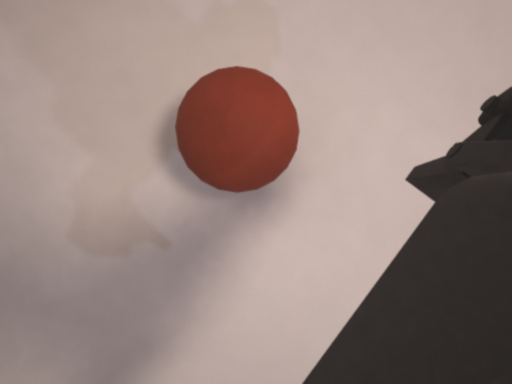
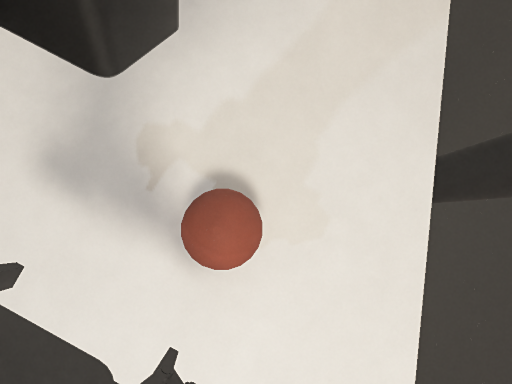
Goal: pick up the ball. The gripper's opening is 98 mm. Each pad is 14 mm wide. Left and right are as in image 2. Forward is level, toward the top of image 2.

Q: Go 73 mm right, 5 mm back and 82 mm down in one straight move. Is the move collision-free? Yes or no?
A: Yes
